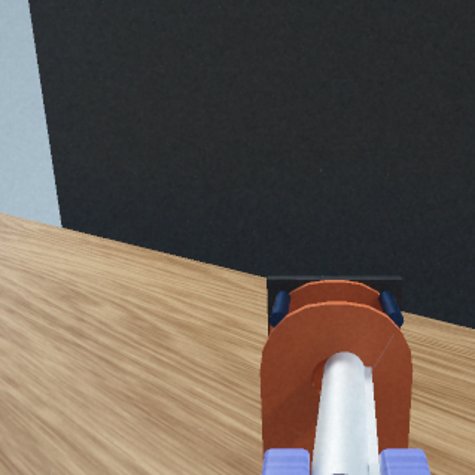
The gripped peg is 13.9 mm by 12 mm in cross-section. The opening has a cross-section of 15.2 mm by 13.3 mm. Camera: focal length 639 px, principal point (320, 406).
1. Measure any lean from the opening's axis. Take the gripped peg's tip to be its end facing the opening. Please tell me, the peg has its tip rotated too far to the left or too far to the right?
Too far to the right.
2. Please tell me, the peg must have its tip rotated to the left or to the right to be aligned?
To the left.
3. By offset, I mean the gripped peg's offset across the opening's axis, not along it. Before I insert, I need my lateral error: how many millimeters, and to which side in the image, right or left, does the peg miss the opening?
3.2 mm, right
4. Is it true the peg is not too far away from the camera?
Yes
